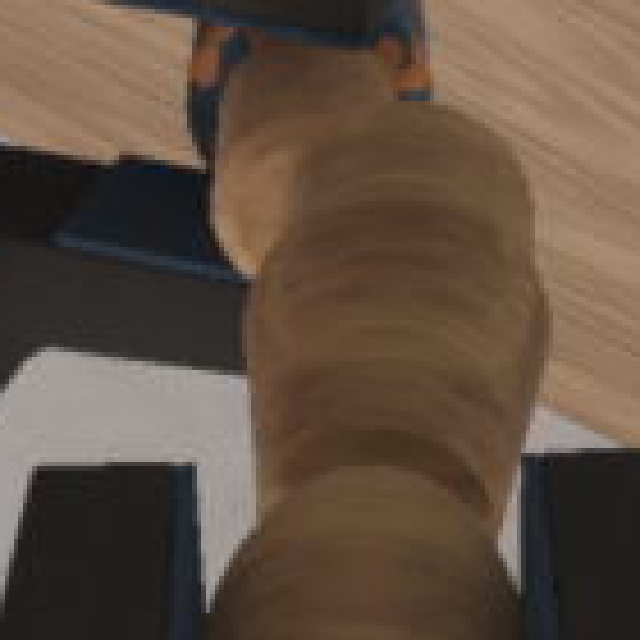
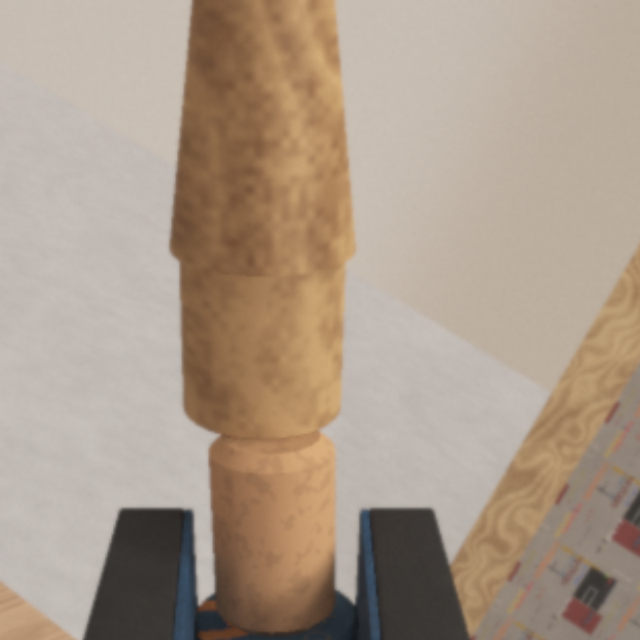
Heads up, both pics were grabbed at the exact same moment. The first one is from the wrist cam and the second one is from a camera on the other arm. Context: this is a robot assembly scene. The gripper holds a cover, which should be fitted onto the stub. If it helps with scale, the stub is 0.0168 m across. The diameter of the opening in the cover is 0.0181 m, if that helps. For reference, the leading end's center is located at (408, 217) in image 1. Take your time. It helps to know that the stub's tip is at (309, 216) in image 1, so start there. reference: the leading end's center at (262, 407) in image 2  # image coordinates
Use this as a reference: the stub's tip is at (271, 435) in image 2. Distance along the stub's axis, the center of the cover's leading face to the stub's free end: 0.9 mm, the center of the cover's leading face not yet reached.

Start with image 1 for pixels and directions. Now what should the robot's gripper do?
Tilt the cover's back end 4 degrees right, pivoting on its leading end. Move the cover 9 mm left. Then push it straight on.
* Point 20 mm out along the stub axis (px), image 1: (308, 311)
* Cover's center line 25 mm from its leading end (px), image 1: (395, 345)
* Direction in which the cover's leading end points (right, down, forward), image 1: [0.06, -0.49, 0.87]
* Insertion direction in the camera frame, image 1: [-0.01, -0.47, 0.88]
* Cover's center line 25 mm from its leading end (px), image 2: (262, 228)
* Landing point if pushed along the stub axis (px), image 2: (262, 413)
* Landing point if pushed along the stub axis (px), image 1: (408, 213)
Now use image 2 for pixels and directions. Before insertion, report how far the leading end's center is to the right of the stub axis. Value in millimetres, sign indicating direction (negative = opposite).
-1
